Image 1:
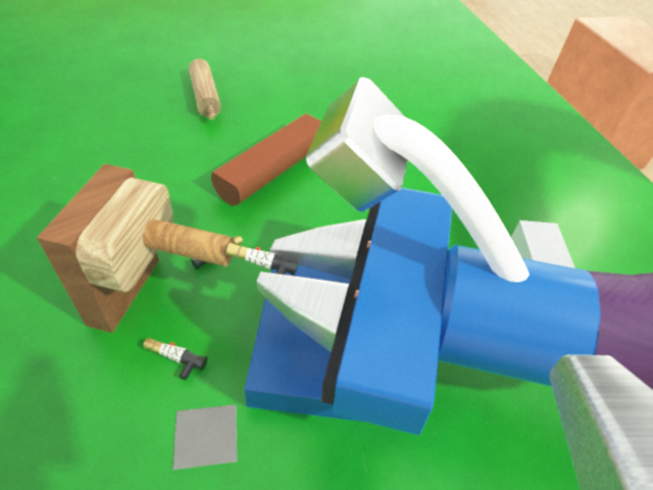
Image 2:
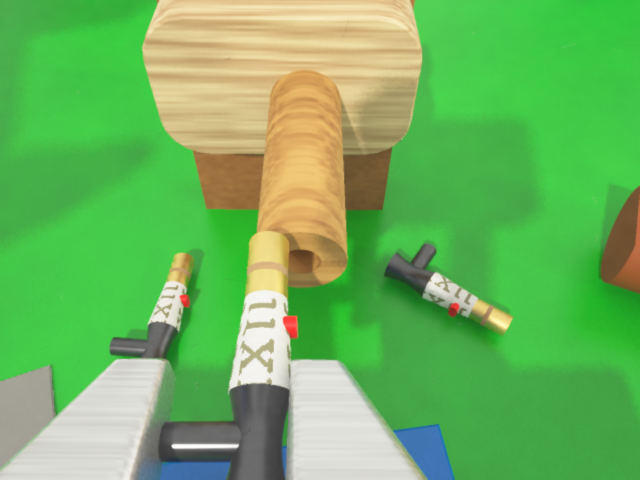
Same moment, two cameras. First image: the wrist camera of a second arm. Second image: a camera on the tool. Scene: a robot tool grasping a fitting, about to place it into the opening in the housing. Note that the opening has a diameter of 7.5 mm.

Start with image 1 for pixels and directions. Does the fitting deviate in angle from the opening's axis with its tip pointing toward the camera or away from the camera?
Toward
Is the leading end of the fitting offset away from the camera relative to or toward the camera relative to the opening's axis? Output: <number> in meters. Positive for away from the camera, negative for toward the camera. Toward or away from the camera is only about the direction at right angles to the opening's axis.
-0.0101
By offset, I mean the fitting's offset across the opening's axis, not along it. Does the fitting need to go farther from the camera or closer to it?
Farther from the camera, by 10.1 mm.
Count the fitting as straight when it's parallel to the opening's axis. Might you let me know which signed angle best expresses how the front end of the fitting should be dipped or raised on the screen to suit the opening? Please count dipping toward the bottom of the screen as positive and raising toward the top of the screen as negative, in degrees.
+3.0°
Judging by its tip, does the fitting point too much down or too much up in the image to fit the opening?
up
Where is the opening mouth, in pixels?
(229, 251)
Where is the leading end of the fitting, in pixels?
(228, 248)
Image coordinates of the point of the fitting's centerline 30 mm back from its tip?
(280, 263)
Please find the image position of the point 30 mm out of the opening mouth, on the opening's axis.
(279, 263)
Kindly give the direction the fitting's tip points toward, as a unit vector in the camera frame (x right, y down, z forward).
[-0.96, -0.28, 0.03]
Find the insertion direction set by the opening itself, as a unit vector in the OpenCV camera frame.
[-0.97, -0.22, 0.10]
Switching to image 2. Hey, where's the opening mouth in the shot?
(301, 261)
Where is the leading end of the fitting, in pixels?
(269, 241)
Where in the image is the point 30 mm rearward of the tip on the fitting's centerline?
(259, 424)
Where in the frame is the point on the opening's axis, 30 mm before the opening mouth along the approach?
(296, 423)
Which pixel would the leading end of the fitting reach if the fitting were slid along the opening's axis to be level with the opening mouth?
(270, 230)
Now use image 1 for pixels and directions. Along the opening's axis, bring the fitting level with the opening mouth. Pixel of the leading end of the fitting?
(224, 247)
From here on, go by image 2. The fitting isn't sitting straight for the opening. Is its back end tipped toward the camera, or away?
Away
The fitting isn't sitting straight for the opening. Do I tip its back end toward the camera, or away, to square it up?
Toward
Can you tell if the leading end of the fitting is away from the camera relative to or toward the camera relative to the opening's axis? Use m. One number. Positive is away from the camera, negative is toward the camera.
-0.0085
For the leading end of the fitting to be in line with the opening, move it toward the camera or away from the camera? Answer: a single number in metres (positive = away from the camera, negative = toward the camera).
+0.0085
